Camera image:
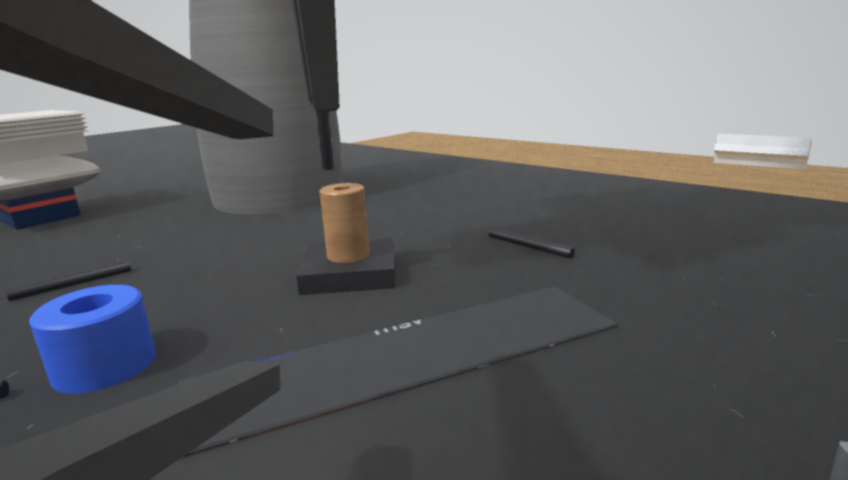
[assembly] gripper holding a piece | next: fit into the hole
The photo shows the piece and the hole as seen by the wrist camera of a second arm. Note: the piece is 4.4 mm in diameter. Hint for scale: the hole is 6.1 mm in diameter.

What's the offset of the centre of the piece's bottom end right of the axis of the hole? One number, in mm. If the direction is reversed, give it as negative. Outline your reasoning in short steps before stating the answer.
Lower end at x=328, y=167, hole at x=341, y=188
Gap along the axis ≈ 7.9 mm
Pushed straight in, it lands at x=330, y=189
Its miss has a component of 11.1 px left
Scale that way ≈ 2.77 px/mm
Offset = 11.1 / 2.77 = 4.0 mm
=> -4.0
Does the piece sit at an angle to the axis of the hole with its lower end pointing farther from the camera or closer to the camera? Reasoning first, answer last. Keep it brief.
If it were straight, the piece would be seen about 79° from end-on
It's seen about 68° from end-on
Its top leans 79 - 68 = 11° closer to the camera, so its lower end points farther from the camera
=> farther
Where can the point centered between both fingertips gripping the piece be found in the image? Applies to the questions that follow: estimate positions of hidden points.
x=324, y=107
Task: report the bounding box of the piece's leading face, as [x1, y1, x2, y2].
[322, 165, 334, 170]
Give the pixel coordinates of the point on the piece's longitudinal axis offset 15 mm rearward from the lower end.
x=324, y=127
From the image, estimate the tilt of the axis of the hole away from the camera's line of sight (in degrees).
77°
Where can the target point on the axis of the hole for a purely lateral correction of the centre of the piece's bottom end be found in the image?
x=339, y=166
